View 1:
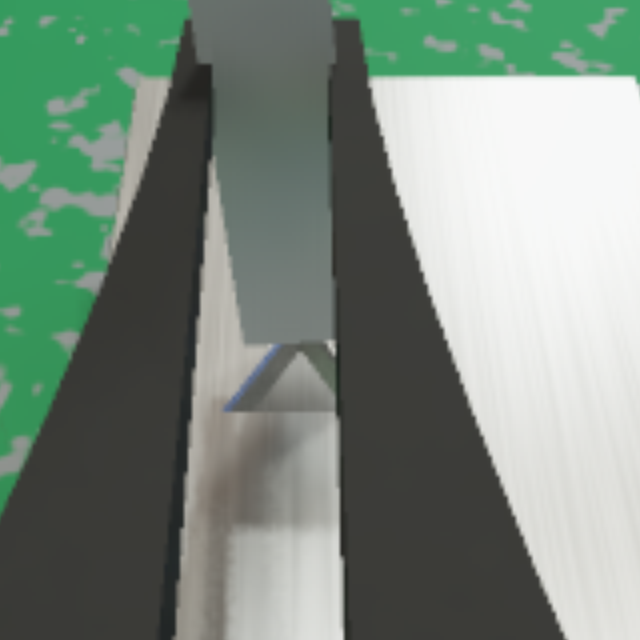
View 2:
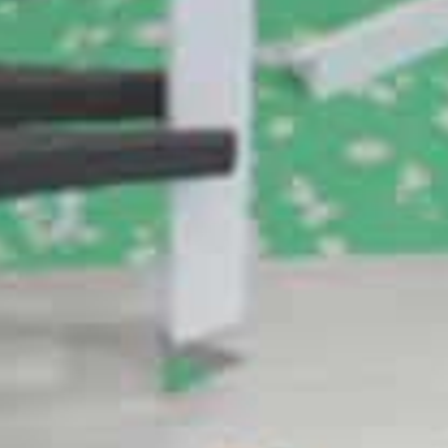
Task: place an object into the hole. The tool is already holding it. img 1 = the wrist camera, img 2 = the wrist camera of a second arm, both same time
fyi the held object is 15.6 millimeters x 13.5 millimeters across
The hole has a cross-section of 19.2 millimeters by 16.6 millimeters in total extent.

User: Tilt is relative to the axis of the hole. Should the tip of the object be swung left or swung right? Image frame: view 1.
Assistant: It should be swung left.

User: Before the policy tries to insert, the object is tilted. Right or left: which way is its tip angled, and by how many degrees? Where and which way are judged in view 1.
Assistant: Right, 5 degrees

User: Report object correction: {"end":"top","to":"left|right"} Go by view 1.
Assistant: {"end":"top","to":"right"}
